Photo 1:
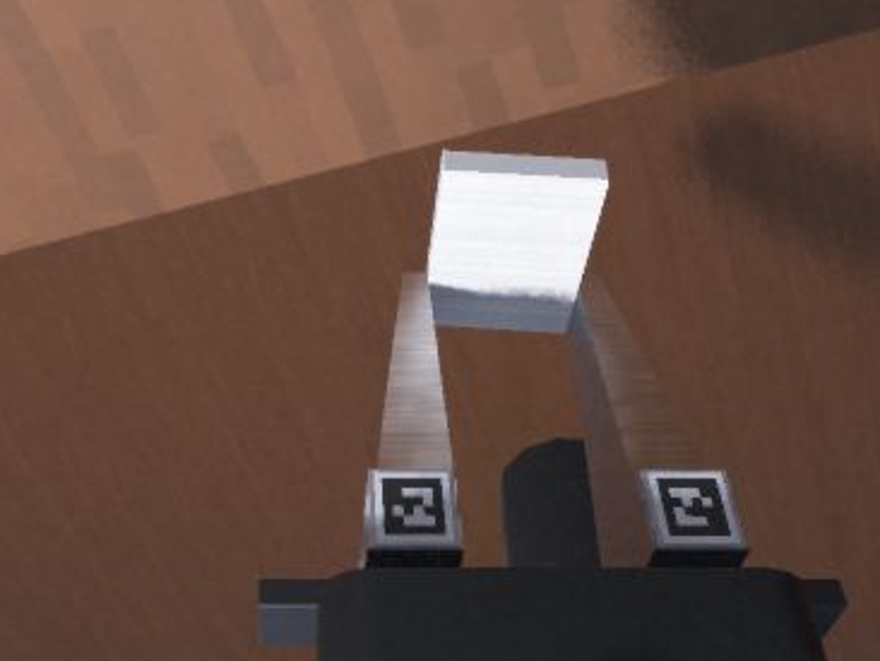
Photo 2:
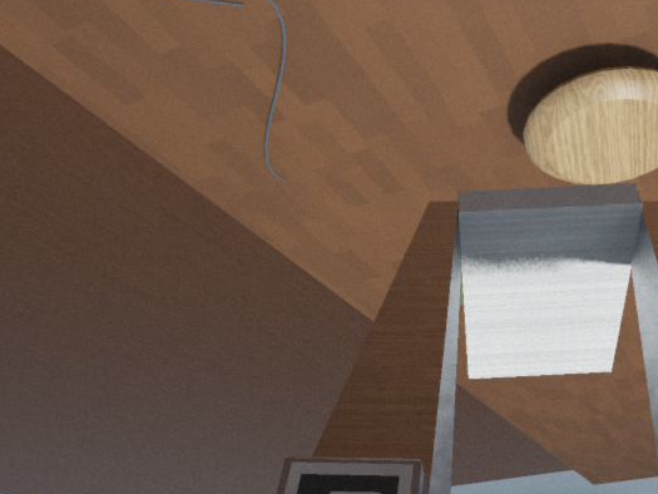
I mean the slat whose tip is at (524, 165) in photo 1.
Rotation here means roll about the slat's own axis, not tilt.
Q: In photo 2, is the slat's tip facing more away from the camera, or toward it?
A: Away

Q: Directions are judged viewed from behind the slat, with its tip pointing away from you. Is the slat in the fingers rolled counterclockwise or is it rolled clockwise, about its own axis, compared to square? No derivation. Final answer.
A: Counterclockwise

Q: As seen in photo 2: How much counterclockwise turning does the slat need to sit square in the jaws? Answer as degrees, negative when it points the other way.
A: -4

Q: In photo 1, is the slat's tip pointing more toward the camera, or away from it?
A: Toward

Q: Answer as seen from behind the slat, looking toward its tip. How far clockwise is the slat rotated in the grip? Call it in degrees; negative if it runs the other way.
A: -4
